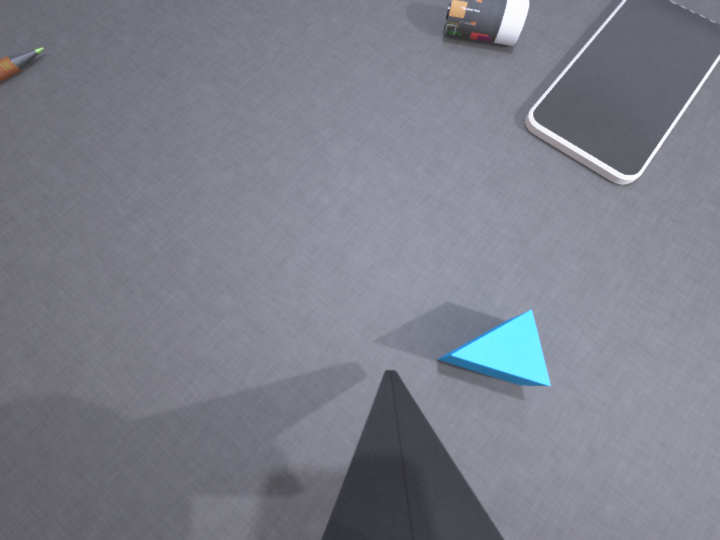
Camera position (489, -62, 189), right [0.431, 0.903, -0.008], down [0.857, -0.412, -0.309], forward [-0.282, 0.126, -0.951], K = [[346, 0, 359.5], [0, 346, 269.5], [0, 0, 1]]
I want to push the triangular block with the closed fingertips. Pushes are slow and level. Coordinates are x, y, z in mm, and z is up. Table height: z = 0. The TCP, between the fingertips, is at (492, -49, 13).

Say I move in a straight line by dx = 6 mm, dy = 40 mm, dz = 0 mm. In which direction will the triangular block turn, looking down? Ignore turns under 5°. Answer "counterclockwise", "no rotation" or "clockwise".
clockwise
